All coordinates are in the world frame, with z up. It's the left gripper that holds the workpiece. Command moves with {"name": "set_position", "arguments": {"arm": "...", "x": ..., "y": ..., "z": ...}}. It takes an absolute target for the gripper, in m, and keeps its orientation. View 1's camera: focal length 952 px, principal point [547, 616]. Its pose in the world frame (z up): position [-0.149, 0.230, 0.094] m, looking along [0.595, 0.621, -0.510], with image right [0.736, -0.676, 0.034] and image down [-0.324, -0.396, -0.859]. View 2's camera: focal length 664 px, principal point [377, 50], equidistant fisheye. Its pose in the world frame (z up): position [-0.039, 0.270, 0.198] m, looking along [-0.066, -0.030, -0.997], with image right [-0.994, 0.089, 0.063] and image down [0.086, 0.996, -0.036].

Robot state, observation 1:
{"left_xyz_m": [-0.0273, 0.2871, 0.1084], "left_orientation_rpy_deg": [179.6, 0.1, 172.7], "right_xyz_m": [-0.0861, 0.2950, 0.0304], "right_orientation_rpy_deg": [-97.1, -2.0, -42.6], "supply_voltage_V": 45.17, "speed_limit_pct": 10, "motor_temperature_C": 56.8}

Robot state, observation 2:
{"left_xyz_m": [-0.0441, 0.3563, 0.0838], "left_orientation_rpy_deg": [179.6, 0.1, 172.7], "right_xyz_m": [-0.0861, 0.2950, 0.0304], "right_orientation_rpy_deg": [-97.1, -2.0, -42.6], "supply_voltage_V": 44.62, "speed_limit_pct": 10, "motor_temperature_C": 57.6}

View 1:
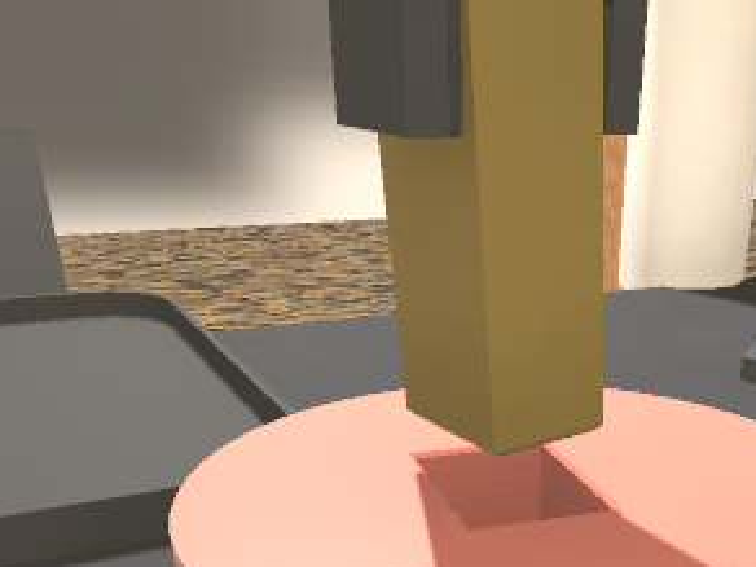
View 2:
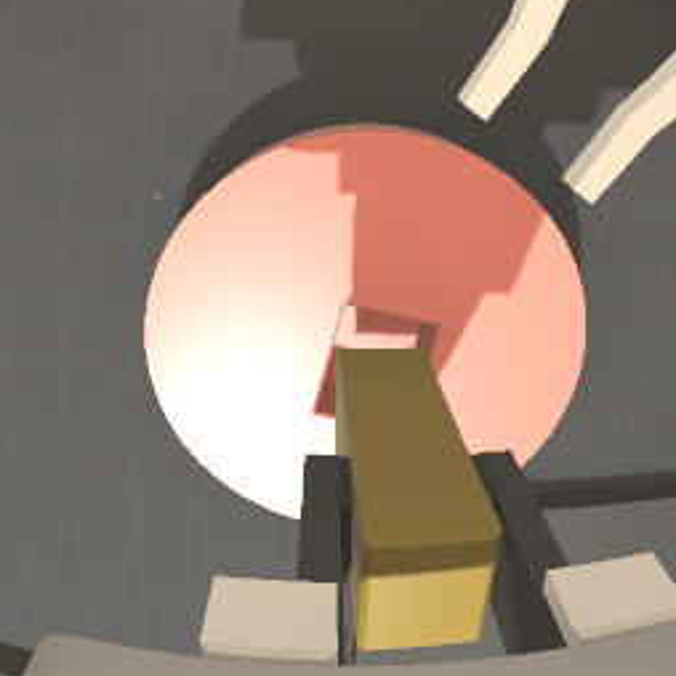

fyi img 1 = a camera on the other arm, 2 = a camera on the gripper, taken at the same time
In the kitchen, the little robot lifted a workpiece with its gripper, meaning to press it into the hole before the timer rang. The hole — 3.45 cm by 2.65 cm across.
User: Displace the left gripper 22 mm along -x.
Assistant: {"name": "set_position", "arguments": {"arm": "left", "x": -0.0661, "y": 0.3563, "z": 0.0838}}
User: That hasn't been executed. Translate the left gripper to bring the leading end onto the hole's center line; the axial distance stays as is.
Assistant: {"name": "set_position", "arguments": {"arm": "left", "x": -0.0444, "y": 0.3536, "z": 0.0838}}
